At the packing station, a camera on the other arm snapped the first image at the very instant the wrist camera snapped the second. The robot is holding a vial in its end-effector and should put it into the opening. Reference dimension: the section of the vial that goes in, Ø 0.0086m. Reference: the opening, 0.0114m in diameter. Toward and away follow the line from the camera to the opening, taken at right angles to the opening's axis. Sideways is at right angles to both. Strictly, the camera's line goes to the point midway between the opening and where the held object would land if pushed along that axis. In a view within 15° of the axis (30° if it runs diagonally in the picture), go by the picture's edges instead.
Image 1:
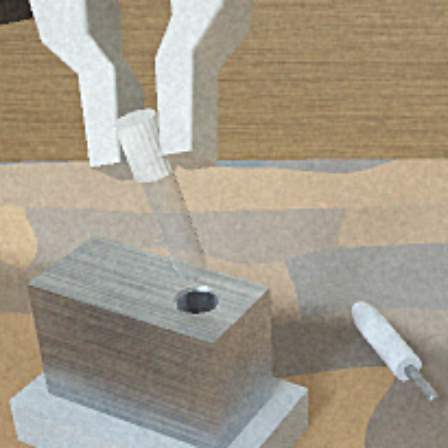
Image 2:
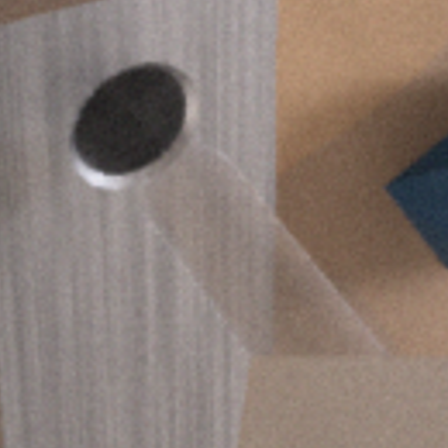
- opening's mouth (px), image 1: [197, 299]
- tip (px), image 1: [195, 277]
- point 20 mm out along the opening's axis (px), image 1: [192, 235]
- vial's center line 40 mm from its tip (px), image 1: [143, 139]
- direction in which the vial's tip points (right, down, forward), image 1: [0.23, 0.80, 0.55]
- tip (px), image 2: [168, 162]
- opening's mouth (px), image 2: [135, 126]
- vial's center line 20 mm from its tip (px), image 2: [290, 320]
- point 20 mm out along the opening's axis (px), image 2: [236, 237]
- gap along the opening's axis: 7.0 mm
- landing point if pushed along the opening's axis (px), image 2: [135, 126]
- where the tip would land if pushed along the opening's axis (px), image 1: [197, 299]
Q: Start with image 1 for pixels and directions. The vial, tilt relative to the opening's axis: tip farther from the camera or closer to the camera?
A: closer
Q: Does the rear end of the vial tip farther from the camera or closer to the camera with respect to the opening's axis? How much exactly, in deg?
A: farther, 4 deg
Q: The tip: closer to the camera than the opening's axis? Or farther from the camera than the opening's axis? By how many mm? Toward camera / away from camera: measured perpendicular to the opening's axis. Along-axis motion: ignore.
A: 0.0 mm
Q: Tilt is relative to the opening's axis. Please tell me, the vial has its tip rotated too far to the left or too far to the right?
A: Too far to the right.
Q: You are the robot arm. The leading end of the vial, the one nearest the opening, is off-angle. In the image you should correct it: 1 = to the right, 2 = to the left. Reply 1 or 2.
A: 2
